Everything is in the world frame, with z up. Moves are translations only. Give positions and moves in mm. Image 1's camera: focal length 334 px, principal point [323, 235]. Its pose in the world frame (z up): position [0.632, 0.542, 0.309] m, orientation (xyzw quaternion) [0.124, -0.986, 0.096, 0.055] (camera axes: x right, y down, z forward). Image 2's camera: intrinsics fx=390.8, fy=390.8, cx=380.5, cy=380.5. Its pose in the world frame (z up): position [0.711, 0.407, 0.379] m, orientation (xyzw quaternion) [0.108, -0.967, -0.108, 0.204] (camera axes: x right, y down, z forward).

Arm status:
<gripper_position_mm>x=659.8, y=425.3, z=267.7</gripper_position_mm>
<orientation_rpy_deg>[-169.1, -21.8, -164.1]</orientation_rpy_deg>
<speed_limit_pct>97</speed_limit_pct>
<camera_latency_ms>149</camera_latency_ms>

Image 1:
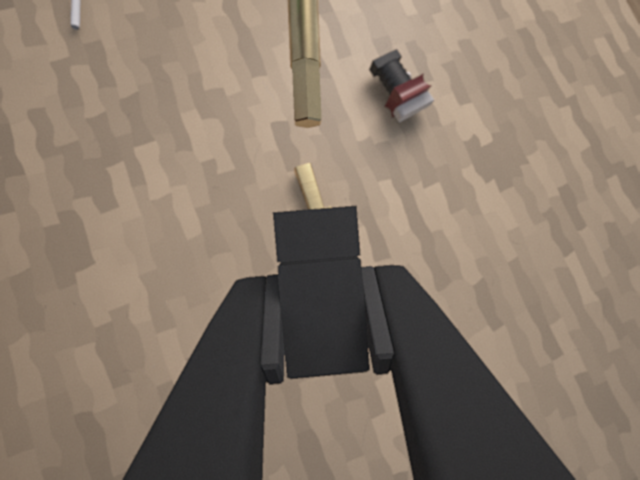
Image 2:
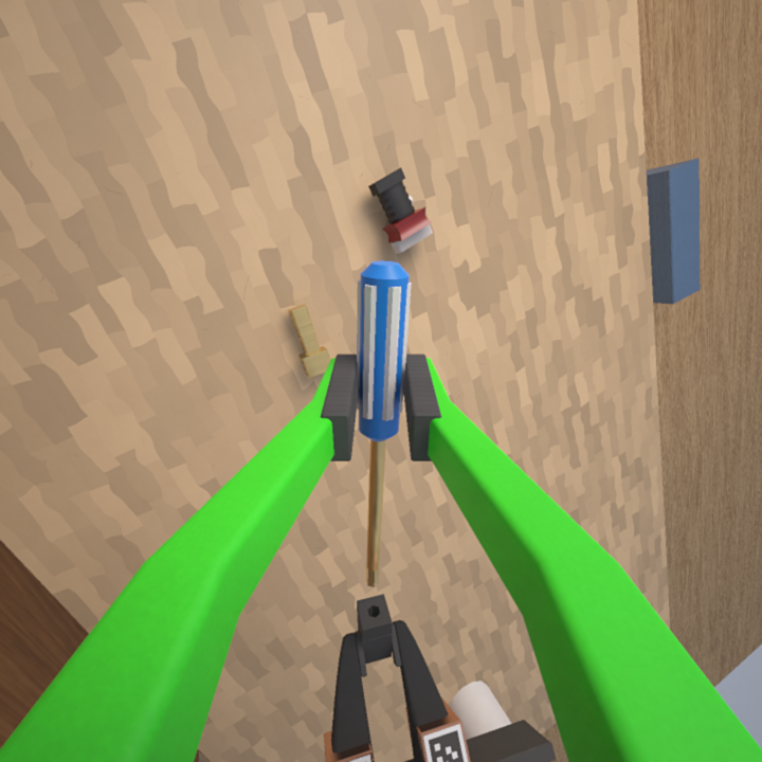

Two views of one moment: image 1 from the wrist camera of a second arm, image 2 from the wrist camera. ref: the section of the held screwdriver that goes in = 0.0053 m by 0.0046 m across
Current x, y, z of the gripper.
x=659.8, y=425.3, z=267.7
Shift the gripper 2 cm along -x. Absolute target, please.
x=639.8, y=425.3, z=267.7
